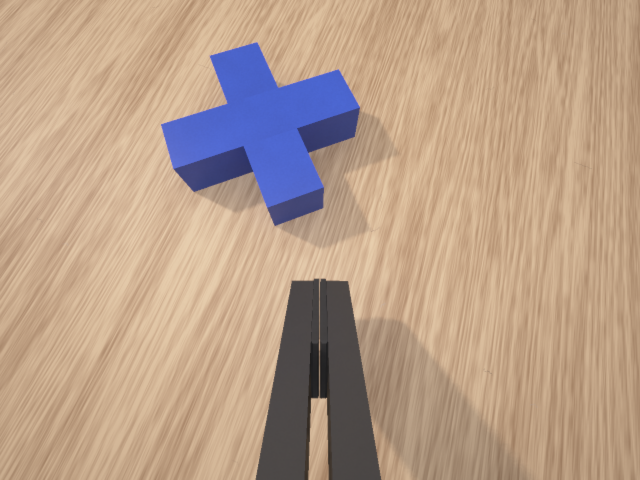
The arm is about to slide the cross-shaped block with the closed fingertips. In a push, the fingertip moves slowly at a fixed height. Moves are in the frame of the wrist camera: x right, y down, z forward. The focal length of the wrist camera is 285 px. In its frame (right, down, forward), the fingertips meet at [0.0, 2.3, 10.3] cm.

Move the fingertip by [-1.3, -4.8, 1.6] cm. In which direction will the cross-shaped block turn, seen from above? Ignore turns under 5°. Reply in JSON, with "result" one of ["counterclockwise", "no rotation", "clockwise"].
{"result": "no rotation"}
